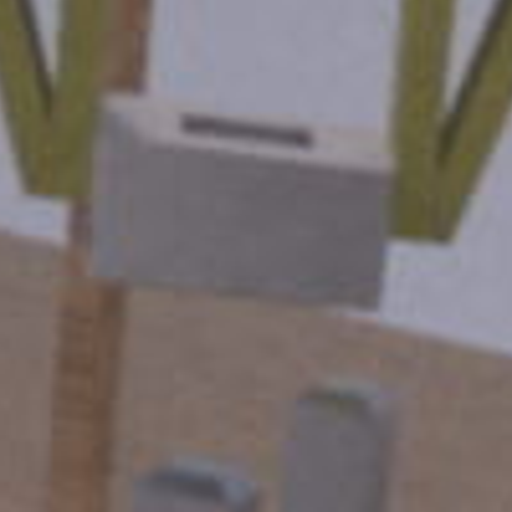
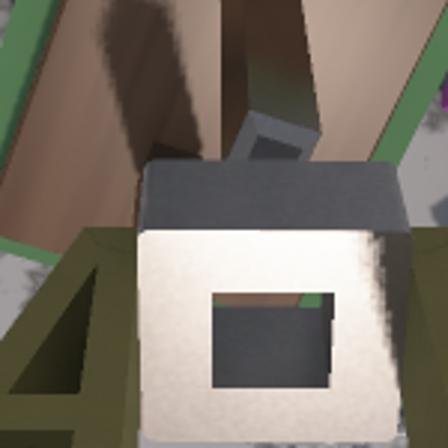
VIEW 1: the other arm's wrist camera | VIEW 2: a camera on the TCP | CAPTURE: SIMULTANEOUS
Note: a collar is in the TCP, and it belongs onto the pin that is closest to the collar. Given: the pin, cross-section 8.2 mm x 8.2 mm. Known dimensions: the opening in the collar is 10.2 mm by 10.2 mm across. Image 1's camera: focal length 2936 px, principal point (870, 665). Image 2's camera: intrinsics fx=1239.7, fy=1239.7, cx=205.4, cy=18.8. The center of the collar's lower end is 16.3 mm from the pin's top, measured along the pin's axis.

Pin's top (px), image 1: (201, 466)
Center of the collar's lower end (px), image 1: (234, 268)
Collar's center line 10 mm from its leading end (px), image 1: (246, 144)
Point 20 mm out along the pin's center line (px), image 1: (224, 223)
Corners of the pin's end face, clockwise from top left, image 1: (160, 466), (183, 454), (241, 465), (219, 478)
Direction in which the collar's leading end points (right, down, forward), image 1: [-0.16, 0.94, 0.29]
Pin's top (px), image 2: (272, 161)
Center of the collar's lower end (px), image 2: (267, 262)
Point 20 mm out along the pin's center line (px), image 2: (281, 279)
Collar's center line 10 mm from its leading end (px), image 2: (271, 333)
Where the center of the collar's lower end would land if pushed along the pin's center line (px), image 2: (261, 168)
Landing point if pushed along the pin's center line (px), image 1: (214, 464)
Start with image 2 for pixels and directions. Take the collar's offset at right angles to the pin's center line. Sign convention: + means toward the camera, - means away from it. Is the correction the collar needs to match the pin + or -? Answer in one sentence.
The correction is +.
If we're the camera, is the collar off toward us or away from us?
away from us
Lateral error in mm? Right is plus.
-1.1 mm
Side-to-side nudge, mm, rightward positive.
1.1 mm
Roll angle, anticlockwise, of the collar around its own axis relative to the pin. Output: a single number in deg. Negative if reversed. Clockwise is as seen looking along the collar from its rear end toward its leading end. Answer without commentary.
20
